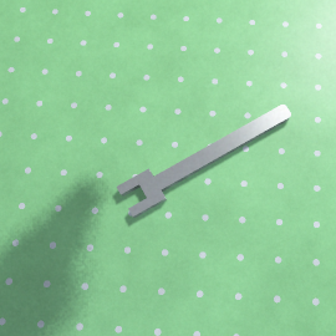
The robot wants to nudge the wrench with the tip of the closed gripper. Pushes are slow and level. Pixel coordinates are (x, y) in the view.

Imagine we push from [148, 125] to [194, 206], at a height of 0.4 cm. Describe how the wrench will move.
It slides, and turns counterclockwise by about 30° (seen from above).
